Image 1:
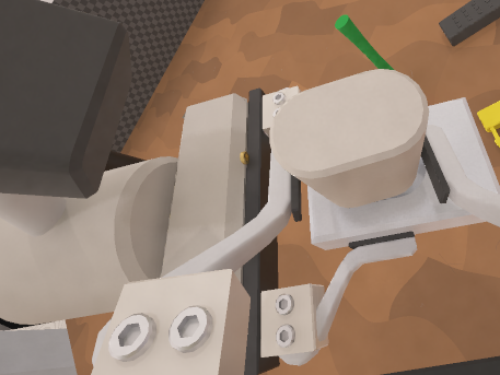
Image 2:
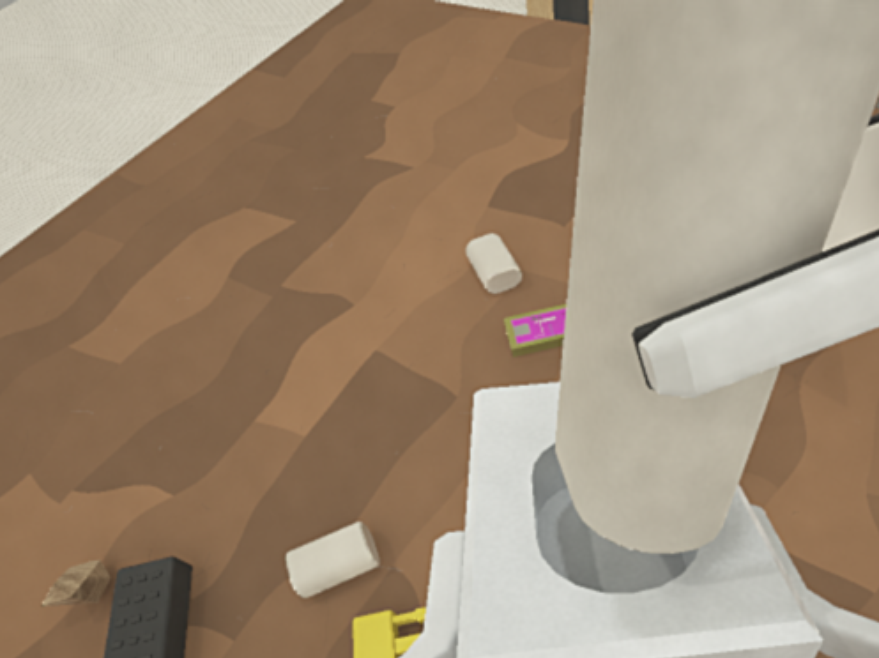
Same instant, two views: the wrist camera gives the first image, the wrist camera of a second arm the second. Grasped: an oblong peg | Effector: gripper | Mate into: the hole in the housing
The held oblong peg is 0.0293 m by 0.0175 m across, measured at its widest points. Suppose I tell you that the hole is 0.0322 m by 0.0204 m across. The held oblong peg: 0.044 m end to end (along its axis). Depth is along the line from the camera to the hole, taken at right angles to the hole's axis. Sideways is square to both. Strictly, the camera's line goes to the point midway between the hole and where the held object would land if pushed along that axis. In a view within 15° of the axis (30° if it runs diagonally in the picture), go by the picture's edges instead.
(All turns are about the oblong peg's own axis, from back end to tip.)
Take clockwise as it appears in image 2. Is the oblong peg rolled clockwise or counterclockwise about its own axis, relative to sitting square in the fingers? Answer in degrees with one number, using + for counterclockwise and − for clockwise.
7
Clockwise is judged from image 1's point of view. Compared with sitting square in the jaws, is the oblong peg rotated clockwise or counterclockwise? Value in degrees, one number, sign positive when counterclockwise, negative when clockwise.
7
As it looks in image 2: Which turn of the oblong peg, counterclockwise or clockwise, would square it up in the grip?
clockwise
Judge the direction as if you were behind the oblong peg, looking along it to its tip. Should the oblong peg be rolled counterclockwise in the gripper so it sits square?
no
